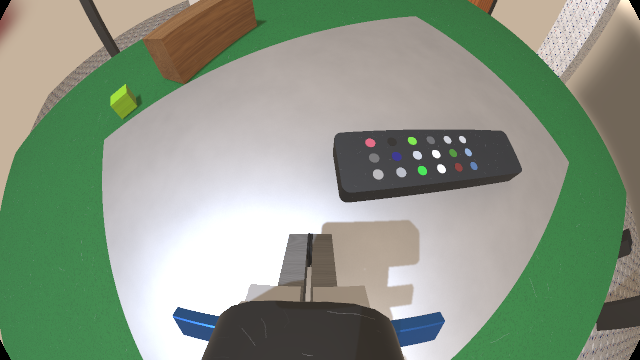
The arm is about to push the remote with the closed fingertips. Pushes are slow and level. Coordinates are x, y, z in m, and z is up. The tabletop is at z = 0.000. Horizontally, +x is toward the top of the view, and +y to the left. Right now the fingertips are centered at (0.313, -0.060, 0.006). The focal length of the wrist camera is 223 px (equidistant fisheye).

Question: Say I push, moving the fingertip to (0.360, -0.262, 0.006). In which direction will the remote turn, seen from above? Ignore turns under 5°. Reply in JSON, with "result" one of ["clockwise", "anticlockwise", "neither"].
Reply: {"result": "neither"}

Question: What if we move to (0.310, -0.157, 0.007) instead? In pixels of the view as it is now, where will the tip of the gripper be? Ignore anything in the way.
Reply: (454, 240)

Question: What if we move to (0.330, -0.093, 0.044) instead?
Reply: (378, 193)

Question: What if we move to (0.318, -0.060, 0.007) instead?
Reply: (310, 235)

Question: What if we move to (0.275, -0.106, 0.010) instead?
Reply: (389, 303)

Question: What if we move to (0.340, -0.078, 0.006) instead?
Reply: (339, 200)

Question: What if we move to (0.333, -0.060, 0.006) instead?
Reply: (311, 212)
